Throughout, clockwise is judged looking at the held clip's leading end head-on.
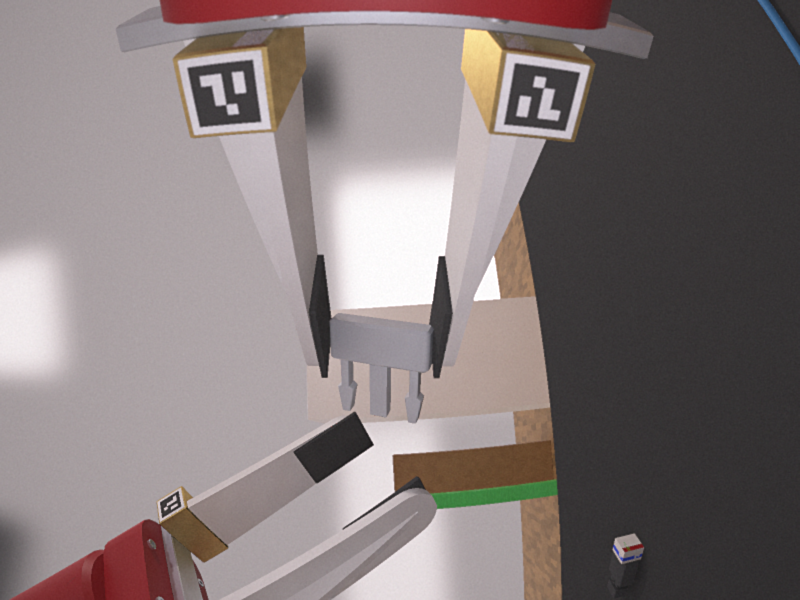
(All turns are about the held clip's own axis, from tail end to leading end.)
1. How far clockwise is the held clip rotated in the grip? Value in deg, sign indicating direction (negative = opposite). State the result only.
-18
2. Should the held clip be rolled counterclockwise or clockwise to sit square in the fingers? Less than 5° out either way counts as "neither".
Clockwise
